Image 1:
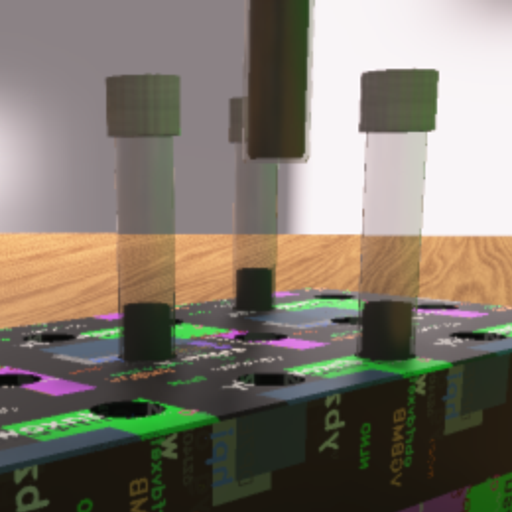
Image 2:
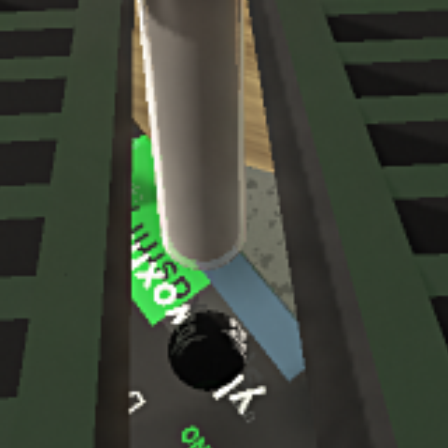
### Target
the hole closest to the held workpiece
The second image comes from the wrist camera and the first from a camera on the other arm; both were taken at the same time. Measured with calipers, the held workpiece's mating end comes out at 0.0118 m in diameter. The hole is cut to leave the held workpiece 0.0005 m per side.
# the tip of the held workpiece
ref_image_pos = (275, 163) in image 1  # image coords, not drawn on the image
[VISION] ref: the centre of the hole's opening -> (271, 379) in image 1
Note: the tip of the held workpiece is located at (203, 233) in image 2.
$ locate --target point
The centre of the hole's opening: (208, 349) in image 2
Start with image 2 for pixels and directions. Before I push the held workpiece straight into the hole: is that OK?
Yes. It's lined up and straight, so guide it straight in.
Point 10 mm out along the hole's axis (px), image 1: (272, 326)
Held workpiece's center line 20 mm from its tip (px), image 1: (278, 41)
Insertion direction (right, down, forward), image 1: [0.02, 0.96, 0.29]
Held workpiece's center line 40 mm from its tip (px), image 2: (194, 70)
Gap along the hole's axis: 39 mm
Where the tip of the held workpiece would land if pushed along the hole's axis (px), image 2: (210, 349)
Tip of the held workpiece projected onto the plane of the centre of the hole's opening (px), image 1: (271, 379)
